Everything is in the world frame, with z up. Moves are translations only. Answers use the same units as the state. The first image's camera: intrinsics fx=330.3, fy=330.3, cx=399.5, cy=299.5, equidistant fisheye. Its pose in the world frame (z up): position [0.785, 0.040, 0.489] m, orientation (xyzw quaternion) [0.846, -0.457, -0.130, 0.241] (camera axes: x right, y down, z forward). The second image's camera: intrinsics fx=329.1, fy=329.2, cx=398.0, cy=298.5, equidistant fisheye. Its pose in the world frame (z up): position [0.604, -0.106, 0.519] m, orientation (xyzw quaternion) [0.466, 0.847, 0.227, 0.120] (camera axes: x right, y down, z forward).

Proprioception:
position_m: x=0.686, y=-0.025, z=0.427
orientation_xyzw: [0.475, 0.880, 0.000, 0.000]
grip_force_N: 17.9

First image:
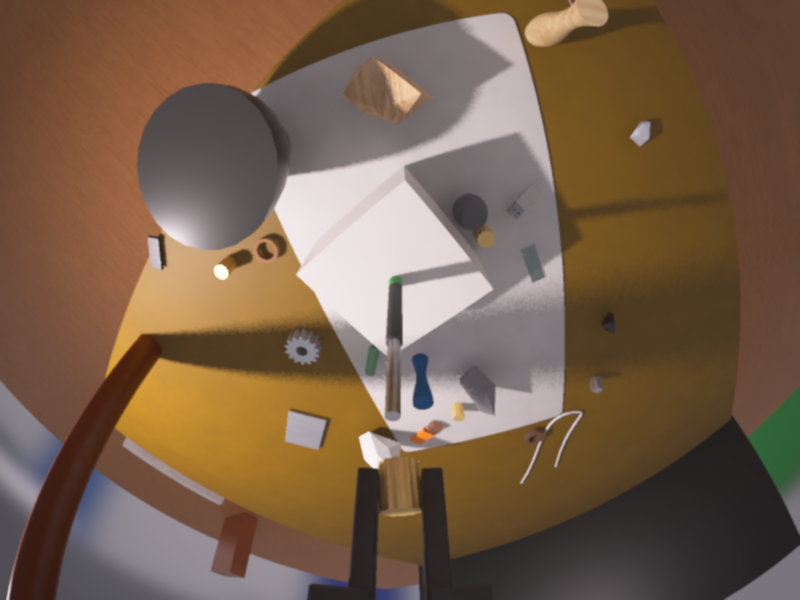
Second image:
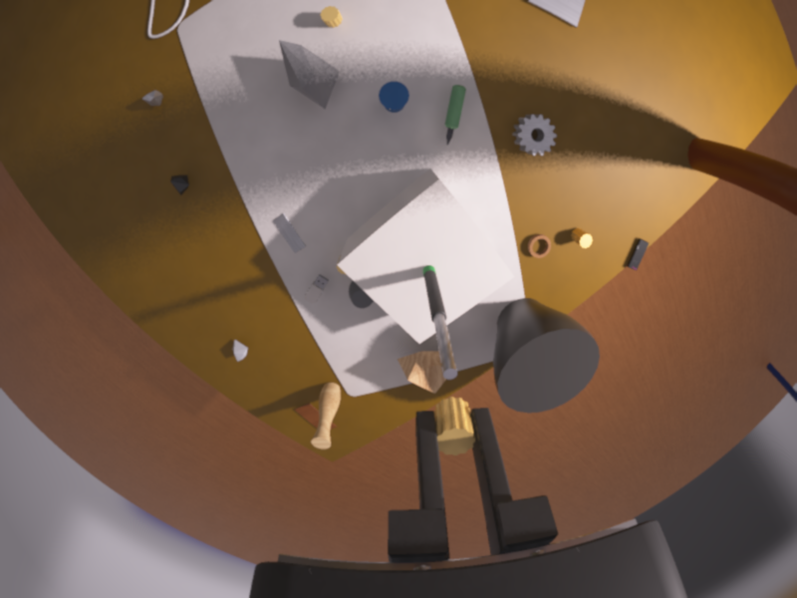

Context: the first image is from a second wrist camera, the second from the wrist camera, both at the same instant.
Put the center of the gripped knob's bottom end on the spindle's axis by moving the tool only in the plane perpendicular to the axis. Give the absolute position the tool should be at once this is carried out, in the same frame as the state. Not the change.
x=0.685, y=-0.023, z=0.427
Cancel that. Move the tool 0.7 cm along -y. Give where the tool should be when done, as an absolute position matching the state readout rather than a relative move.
x=0.686, y=-0.032, z=0.427
